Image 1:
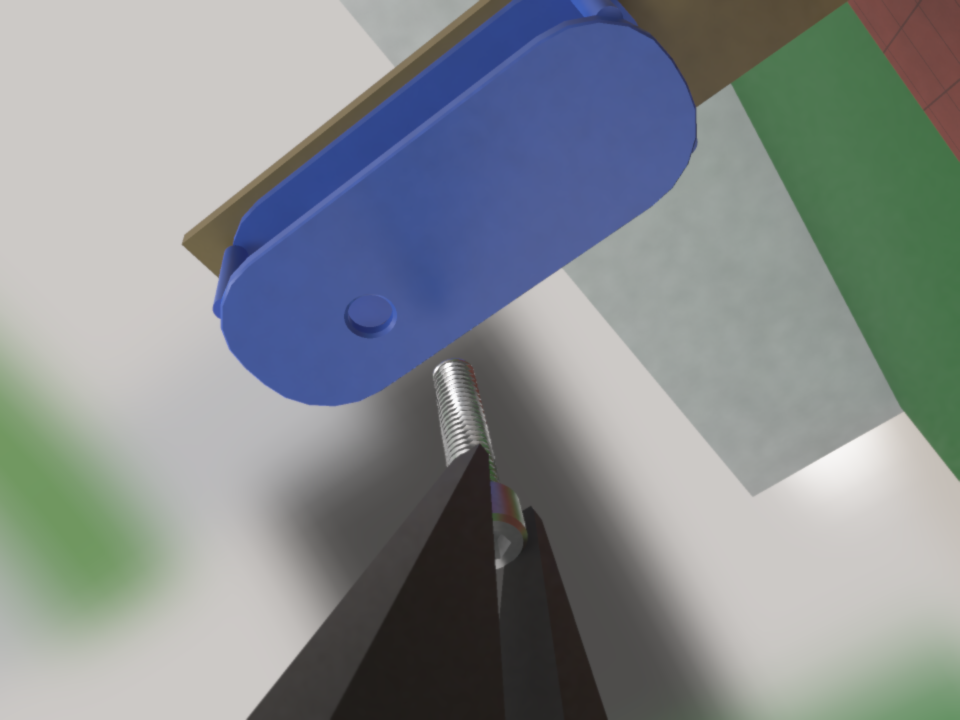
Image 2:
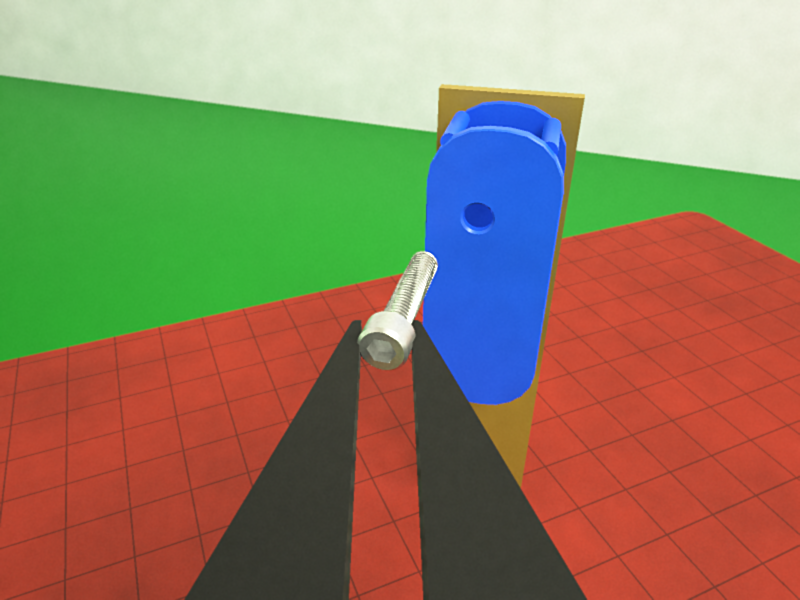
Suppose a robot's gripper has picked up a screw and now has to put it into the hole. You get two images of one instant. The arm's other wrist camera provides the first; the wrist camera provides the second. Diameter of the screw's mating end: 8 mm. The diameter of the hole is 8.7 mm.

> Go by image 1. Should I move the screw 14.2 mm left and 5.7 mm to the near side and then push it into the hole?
Yes. It's already straight, so go ahead.
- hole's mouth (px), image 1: (370, 316)
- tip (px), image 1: (453, 374)
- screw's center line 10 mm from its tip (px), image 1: (460, 408)
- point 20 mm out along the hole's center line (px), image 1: (373, 377)
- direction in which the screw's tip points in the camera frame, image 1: [-0.14, -0.59, 0.80]
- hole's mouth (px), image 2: (477, 218)
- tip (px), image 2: (424, 263)
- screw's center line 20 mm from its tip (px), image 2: (406, 300)
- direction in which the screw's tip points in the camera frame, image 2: [0.27, -0.53, 0.81]
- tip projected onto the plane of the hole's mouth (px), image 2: (434, 240)
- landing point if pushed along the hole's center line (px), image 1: (446, 332)
